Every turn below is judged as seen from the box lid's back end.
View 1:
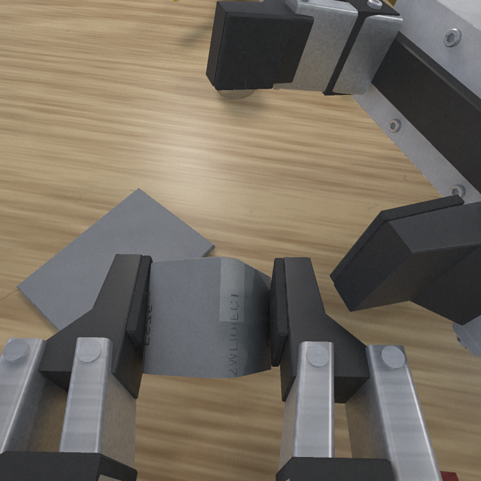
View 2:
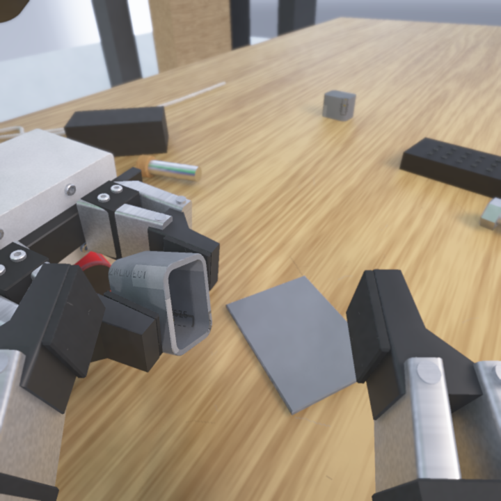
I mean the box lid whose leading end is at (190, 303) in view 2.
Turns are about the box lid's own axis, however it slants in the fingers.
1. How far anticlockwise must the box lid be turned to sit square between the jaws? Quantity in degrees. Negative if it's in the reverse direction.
-22

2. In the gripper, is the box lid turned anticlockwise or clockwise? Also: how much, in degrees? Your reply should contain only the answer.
anticlockwise, 22°

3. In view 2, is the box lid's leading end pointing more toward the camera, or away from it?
toward
